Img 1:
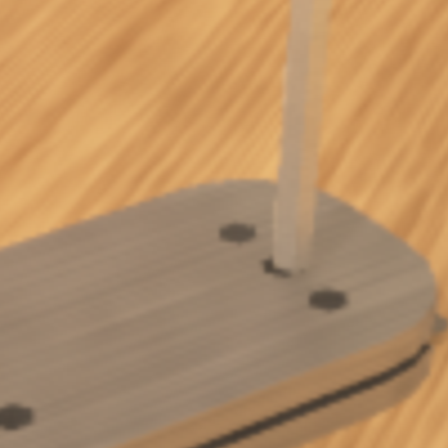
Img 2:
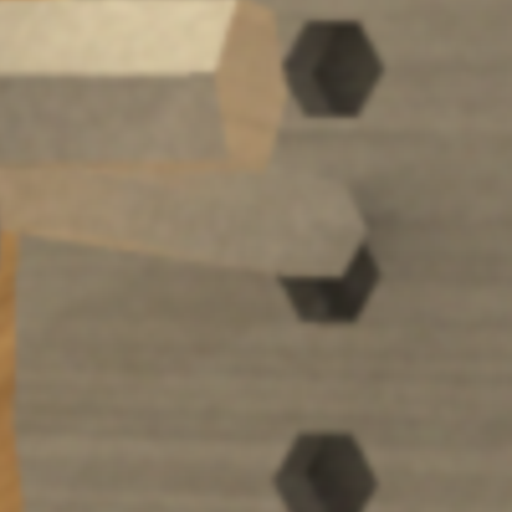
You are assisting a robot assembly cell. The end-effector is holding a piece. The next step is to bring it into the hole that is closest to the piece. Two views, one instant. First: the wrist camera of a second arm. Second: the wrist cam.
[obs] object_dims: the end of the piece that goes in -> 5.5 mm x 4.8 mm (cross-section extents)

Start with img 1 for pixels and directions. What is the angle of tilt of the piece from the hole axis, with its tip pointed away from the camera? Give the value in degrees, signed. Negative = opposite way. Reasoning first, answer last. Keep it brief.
Tip at [291, 263]
30 mm back along its center line: [305, 66]
If it were straight, that would be at [293, 60]
The difference has a component of 5.6 px toward the camera
At about 3.44 px/mm, that's 5.6 / 3.44 = 1.6 mm
Its tail end leans asin(1.6 / 30) = 3° that way, so its tip points away from the camera
Answer: +3
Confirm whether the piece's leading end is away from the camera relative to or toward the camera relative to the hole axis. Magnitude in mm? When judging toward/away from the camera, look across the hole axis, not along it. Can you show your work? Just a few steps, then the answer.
Img 1: tip at [291, 263], hole at [281, 265]
Img 2: tip at [319, 230], hole at [328, 274]
Let g be the gap along the axis, d the offset away from img 1's camera, and s the offset to the right in img 1
s ≈ 1.3 mm
In img 1 it looks 0.4 mm out along the axis: 0.86 g + 0.52 d = 0.4
In img 2 it looks -2.3 mm across the axis (down is positive): 0.78 d - 0.62 s = -2.3
Solving: g = 1.6 mm, d = -1.9 mm
Answer: toward, 1.9 mm
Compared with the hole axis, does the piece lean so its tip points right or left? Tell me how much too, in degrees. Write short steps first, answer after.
Tip at [291, 263]
30 mm back along its center line: [305, 66]
If it were straight, that would be at [293, 60]
The difference has a component of 11.6 px right
At about 7.9 px/mm, that's 11.6 / 7.9 = 1.5 mm
Its tail end leans asin(1.5 / 30) = 3° that way, so its tip points left
Answer: left, 3°
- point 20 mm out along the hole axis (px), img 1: [283, 134]
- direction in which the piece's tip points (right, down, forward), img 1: [-0.03, 0.81, 0.58]
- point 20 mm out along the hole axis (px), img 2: [172, 280]
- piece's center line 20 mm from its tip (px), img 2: [157, 197]
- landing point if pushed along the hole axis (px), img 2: [330, 230]
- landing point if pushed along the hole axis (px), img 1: [291, 272]
